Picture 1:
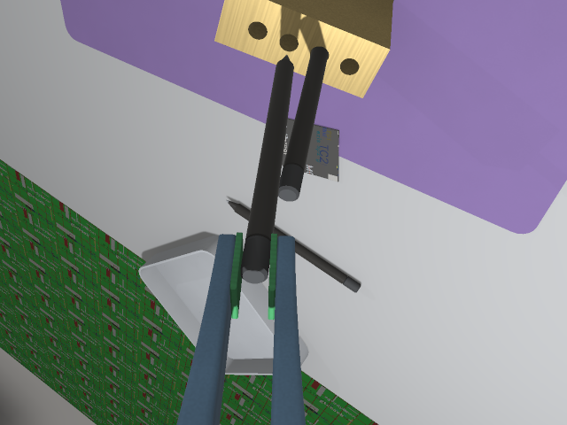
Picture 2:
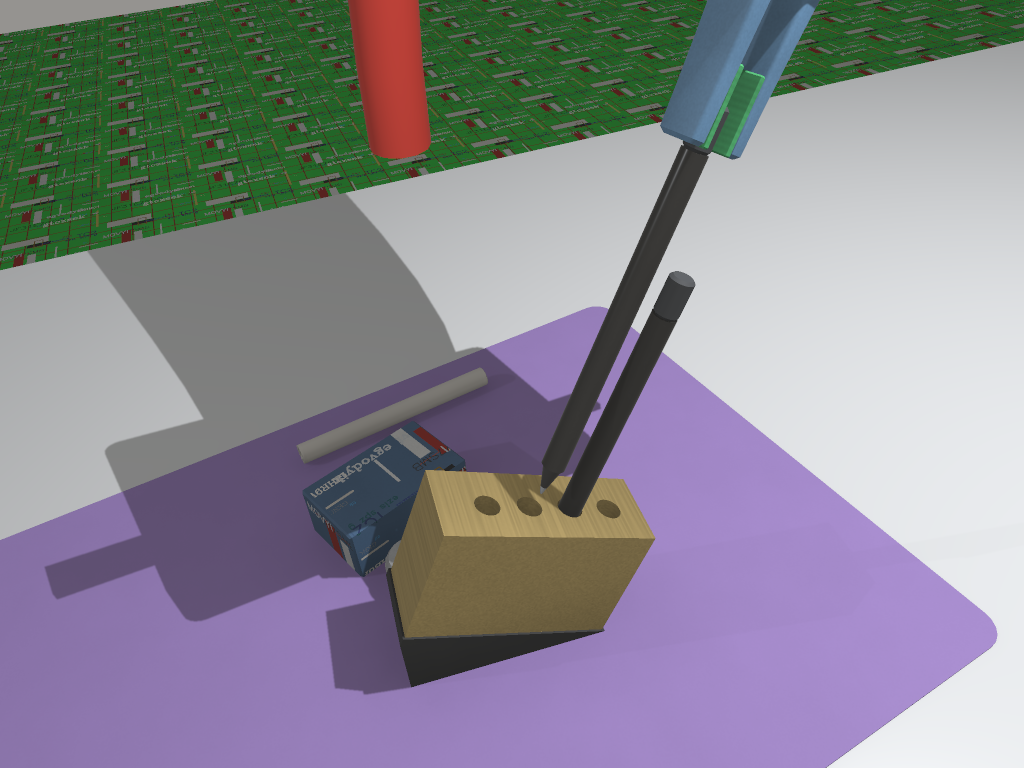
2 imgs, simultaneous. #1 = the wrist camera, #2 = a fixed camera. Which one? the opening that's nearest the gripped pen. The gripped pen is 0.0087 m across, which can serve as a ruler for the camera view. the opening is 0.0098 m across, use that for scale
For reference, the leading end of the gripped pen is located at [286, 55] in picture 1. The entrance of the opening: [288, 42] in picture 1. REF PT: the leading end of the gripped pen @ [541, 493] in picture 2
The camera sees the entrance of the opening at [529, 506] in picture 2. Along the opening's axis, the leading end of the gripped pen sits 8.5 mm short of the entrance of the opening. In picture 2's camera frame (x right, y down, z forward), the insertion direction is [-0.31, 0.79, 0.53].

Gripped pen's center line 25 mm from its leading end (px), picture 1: [282, 81]
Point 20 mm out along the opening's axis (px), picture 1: [282, 64]
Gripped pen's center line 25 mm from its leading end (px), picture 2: [566, 435]
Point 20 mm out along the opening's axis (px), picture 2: [548, 465]
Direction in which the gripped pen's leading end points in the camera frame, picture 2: [-0.34, 0.84, 0.42]
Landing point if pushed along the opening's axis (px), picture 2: [533, 510]
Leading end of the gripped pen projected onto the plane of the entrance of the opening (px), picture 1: [289, 46]

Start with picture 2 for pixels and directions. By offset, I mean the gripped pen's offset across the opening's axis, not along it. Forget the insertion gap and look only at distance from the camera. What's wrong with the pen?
Too close to the camera.

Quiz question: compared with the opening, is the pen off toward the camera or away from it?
Toward it

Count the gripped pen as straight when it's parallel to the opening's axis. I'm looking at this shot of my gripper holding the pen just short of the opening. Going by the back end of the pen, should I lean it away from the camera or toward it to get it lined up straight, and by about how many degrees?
Toward the camera, 7°

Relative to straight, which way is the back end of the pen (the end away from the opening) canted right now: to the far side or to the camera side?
Far side
